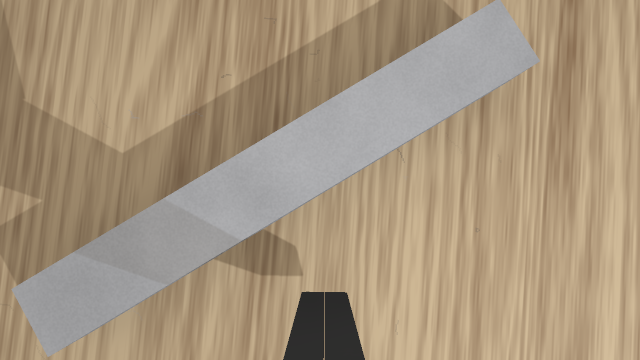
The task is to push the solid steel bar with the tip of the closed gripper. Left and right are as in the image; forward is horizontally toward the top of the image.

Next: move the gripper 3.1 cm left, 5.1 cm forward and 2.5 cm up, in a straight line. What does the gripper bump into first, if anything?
Nothing
